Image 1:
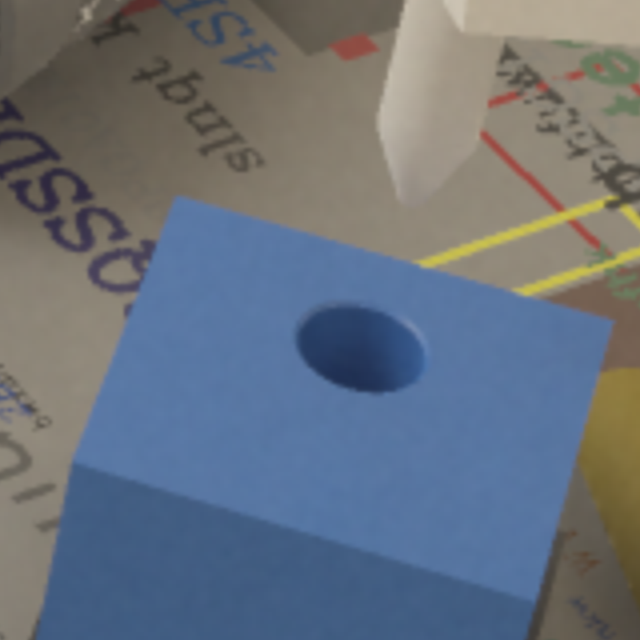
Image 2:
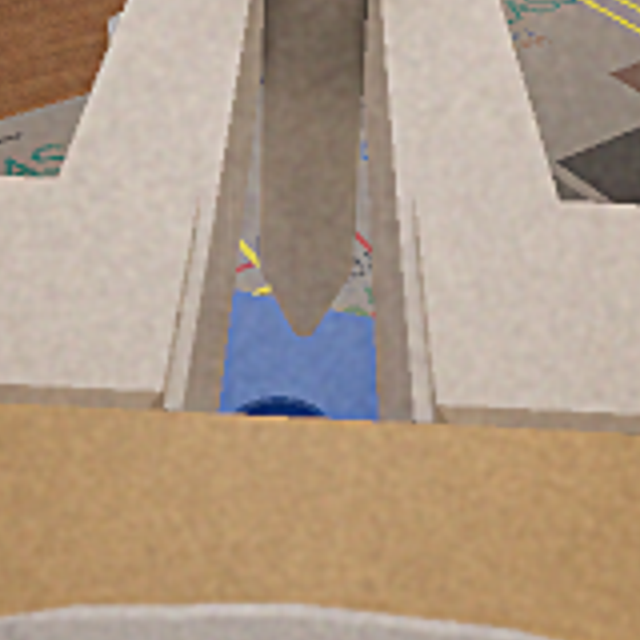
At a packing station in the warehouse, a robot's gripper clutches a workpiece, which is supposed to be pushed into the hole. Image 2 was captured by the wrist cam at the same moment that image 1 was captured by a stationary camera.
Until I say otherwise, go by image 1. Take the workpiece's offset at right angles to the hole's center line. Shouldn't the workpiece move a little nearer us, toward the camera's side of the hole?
Yes
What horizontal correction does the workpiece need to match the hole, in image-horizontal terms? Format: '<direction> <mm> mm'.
left 1.6 mm
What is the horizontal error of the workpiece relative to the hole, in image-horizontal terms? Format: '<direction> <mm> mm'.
right 1.6 mm
